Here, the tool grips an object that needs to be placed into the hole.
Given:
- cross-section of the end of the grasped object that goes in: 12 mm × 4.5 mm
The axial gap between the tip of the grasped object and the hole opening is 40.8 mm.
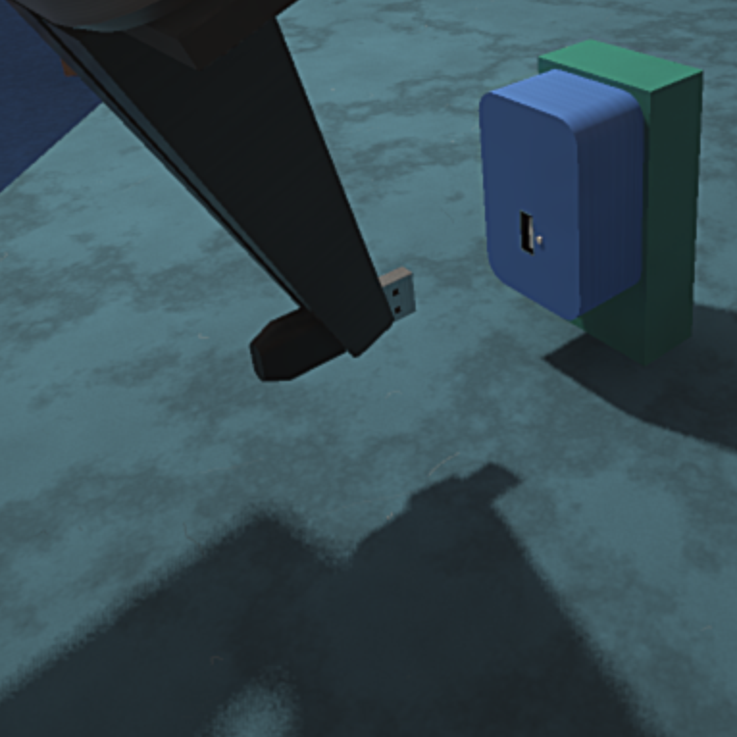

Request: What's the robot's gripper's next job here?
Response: It's lined up and straight, so slide it straight in.
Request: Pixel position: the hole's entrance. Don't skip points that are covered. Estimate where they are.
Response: (526, 233)
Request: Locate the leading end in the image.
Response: (409, 288)
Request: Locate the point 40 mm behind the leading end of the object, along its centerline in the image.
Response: (270, 355)
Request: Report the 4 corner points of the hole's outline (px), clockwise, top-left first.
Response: (520, 210), (532, 216), (533, 255), (521, 249)
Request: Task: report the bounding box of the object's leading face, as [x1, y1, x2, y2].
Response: [402, 265, 416, 311]
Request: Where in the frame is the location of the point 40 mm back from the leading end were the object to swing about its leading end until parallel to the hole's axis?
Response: (270, 355)
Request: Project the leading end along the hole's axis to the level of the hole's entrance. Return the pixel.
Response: (526, 233)
